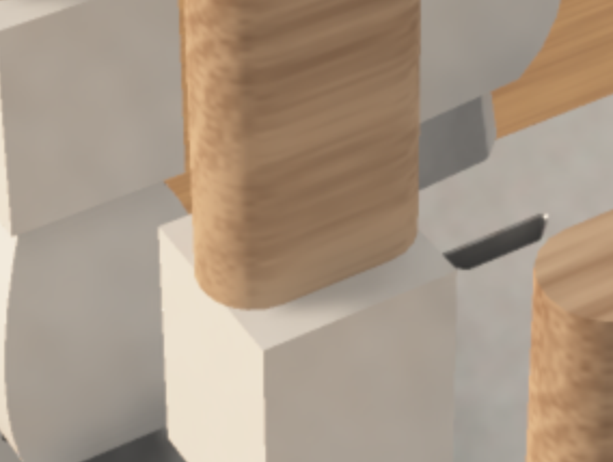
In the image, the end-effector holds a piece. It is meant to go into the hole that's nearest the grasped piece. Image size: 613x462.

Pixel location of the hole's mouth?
(495, 245)
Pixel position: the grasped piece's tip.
(446, 169)
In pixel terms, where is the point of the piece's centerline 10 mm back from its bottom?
(428, 48)
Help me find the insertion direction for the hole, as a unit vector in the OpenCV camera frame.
[-0.07, 0.83, 0.55]
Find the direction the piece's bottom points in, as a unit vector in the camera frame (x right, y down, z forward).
[0.06, 0.86, 0.51]
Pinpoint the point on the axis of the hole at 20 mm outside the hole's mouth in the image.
(502, 22)
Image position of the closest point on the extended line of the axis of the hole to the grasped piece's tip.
(500, 99)
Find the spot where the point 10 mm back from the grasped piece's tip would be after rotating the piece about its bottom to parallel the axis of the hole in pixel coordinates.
(448, 52)
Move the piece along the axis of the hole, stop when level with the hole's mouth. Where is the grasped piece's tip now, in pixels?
(443, 317)
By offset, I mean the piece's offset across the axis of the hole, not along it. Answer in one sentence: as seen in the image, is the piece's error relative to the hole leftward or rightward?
Its error is leftward.
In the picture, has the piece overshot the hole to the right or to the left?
It has overshot to the left.
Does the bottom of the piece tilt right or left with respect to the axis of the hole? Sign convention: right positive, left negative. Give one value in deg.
+8
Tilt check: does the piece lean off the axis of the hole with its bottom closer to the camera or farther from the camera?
closer
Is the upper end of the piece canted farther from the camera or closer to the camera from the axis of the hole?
farther
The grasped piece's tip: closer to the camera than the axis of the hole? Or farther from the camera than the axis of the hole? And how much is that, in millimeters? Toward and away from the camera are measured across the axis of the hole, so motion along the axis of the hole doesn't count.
closer, 7.8 mm
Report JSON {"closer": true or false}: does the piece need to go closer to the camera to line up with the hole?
{"closer": false}
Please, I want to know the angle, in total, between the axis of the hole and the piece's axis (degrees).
8°
